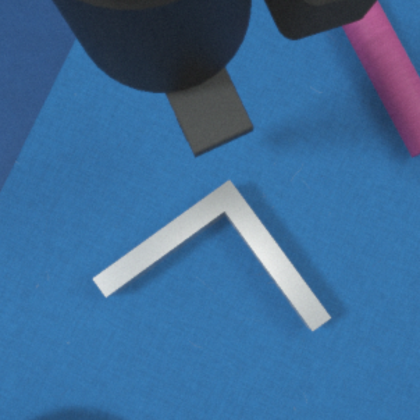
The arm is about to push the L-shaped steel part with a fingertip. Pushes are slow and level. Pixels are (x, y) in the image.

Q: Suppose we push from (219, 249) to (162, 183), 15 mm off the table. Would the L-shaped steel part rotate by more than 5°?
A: No.
